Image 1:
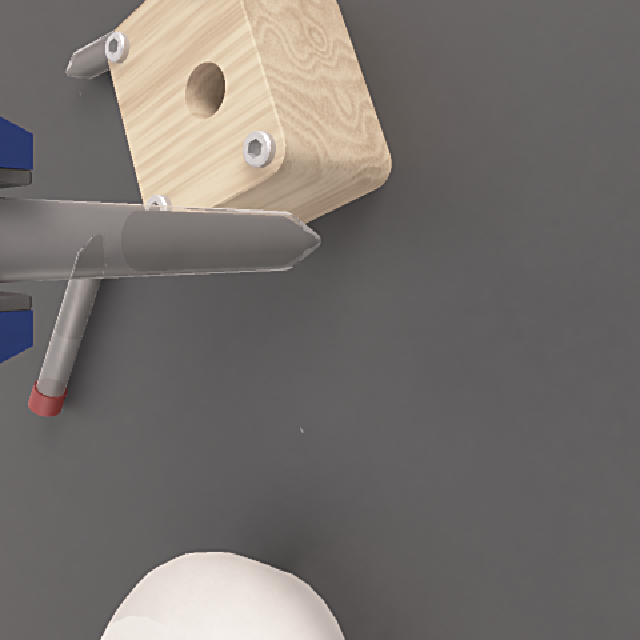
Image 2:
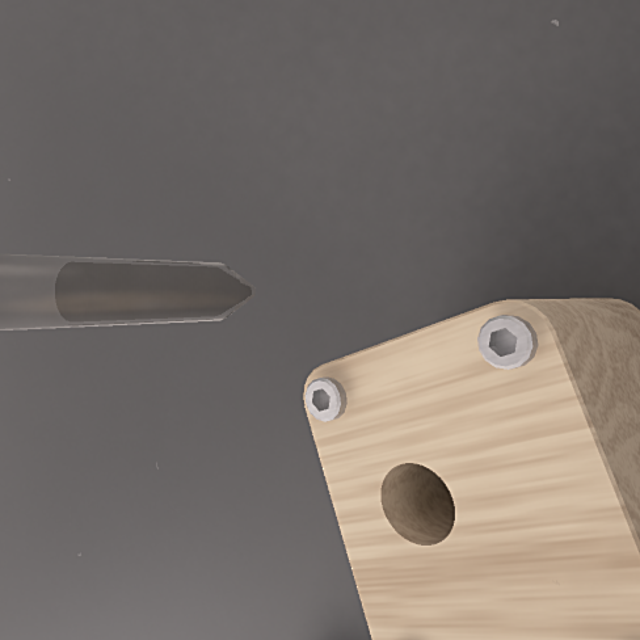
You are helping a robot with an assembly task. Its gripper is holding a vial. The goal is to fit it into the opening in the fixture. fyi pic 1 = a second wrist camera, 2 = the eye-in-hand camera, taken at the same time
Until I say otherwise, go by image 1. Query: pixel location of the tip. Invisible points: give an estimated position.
(315, 240)
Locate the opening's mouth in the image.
(204, 90)
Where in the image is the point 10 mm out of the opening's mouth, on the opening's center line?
(168, 82)
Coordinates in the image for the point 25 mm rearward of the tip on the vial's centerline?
(208, 240)
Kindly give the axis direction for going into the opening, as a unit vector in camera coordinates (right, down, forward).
[0.67, 0.00, 0.74]
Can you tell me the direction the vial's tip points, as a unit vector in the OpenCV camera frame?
[0.70, 0.00, 0.71]
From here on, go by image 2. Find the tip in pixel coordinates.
(250, 291)
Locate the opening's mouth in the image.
(416, 503)
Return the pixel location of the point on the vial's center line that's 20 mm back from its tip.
(165, 291)
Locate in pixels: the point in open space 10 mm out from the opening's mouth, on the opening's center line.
(377, 519)
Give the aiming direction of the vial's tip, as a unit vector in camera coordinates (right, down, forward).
[0.73, 0.00, 0.69]
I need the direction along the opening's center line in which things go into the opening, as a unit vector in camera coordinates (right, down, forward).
[0.76, 0.00, 0.65]
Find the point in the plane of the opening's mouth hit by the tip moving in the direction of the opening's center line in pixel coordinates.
(261, 291)
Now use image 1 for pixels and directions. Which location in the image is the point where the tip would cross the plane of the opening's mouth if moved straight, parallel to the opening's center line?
(325, 240)
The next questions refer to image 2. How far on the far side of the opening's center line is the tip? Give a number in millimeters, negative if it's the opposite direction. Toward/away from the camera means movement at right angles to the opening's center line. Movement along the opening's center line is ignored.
22.0
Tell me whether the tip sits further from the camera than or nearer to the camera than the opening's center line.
further
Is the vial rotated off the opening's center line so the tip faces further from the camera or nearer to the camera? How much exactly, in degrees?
further, 3°
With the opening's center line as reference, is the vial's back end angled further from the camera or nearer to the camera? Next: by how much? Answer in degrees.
nearer, 3°
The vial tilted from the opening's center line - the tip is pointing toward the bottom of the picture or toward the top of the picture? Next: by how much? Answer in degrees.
up, 1°
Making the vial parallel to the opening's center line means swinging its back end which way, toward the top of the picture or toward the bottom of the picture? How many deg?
up, 1°
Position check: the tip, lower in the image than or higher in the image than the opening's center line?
higher
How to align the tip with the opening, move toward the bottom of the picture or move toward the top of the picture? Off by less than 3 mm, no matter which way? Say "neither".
down
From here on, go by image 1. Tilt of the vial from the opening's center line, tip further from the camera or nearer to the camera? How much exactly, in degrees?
nearer, 3°
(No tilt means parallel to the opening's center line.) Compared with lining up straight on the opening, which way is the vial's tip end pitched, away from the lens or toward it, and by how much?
Toward the lens, 3°
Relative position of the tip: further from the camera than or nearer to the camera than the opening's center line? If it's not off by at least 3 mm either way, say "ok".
nearer
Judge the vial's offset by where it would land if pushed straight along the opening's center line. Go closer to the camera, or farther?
Farther.
